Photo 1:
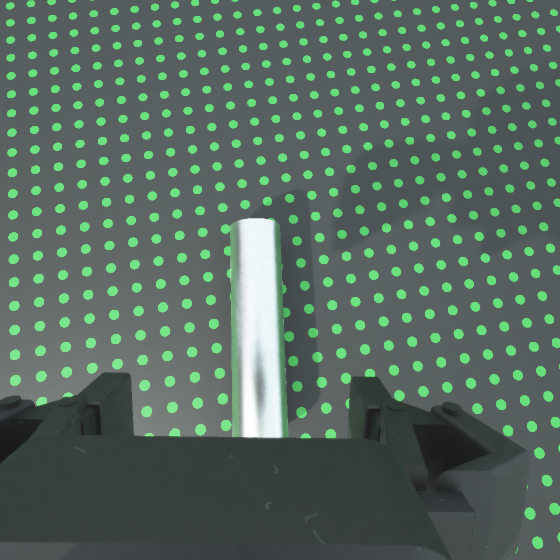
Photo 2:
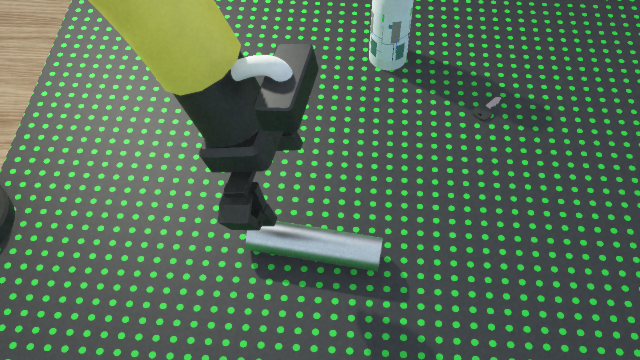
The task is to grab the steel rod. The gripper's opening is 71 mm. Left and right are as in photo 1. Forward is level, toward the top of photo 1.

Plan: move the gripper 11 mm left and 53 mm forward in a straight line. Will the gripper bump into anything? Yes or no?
No
